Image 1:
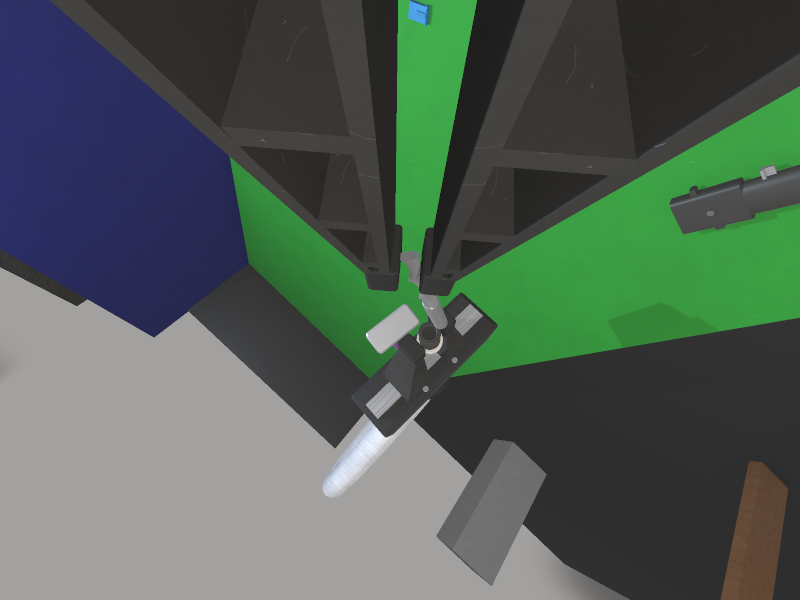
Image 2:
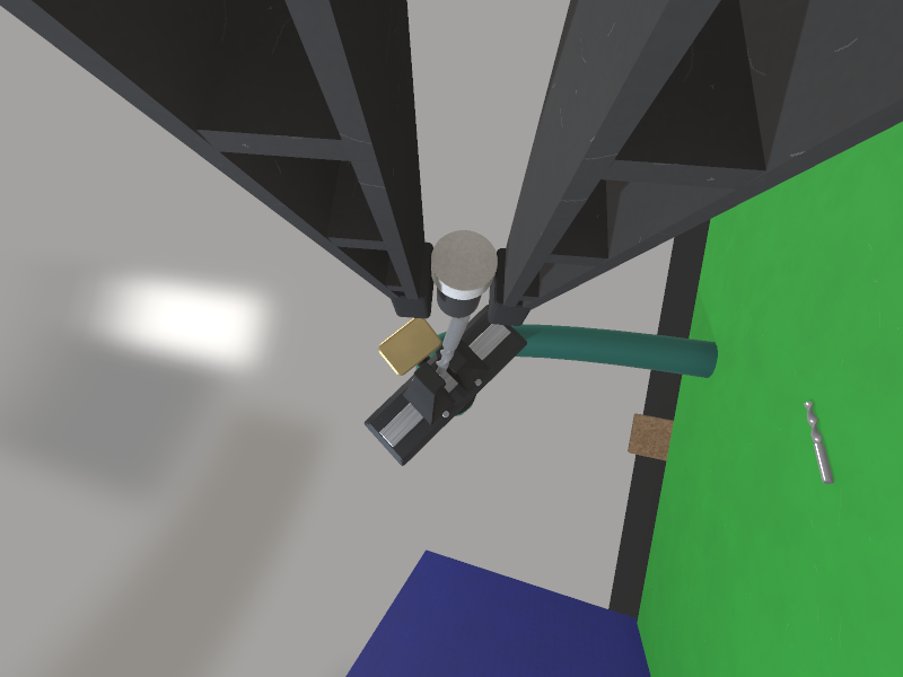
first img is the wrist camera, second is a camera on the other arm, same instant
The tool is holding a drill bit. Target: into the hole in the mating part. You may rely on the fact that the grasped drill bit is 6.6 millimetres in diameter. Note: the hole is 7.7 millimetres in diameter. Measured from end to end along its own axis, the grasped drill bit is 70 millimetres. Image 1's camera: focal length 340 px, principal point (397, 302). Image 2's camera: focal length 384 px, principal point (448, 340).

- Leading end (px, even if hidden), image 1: (440, 322)
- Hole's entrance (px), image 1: (429, 332)
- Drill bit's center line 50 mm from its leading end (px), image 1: (421, 283)
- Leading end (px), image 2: (461, 314)
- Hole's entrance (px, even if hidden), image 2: (458, 298)
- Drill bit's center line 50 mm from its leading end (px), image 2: (444, 358)
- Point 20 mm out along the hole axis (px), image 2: (454, 319)
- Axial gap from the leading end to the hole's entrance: 28.2 mm
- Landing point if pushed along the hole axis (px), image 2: (468, 283)
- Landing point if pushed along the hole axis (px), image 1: (439, 335)
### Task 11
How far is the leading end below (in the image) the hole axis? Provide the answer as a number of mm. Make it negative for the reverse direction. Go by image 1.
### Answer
1.6
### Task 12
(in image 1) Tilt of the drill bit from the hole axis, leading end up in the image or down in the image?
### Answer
Down
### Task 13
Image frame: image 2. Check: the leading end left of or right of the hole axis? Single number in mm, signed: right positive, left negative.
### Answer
2.3
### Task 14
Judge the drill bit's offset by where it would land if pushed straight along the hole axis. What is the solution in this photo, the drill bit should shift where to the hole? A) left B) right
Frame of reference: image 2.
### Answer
A
